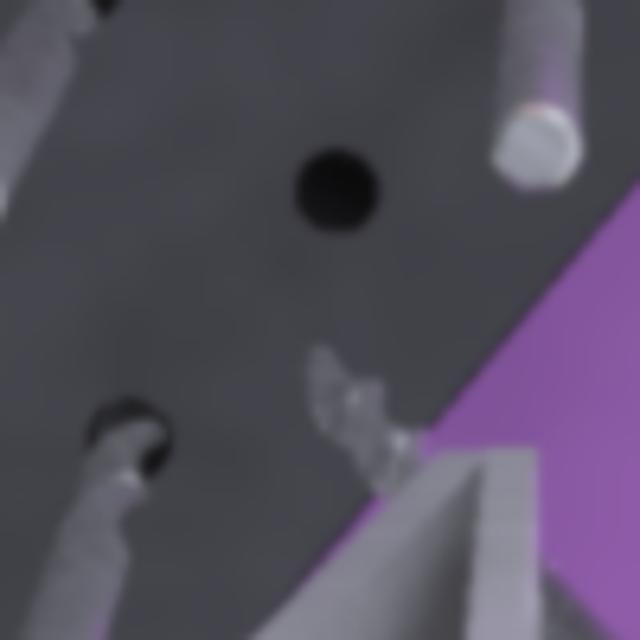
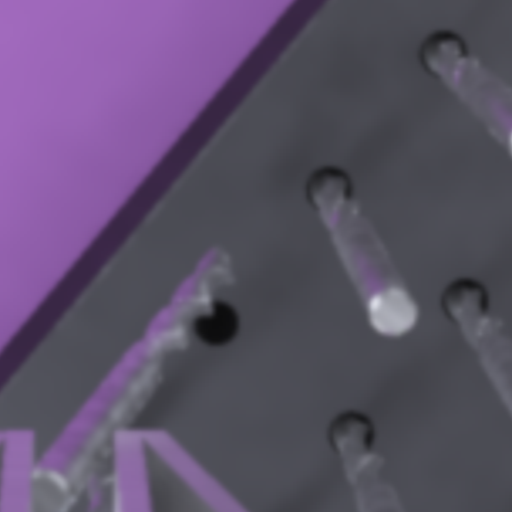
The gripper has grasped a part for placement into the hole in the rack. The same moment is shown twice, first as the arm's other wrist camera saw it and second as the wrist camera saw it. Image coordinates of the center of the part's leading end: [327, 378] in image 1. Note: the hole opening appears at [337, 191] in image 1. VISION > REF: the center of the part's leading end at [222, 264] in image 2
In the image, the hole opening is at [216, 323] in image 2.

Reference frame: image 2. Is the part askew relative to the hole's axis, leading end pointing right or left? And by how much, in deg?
17° right

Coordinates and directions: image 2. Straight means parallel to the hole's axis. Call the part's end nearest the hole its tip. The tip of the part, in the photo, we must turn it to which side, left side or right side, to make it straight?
left

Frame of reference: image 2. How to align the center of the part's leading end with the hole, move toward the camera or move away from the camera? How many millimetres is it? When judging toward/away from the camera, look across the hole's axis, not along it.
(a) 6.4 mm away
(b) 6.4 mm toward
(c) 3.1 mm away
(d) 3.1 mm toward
a

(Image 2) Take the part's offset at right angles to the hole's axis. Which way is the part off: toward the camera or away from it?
Toward the camera, 6.4 mm.
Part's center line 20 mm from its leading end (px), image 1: [446, 511]
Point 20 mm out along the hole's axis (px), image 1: [306, 325]
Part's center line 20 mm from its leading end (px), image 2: [161, 344]
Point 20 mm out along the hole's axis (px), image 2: [234, 399]
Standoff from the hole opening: 6.0 mm
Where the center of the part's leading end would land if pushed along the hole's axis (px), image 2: [217, 245]
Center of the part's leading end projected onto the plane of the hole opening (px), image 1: [336, 337]

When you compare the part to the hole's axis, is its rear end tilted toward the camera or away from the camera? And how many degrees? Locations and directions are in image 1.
6° toward

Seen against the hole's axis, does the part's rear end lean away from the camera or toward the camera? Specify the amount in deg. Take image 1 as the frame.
6° toward
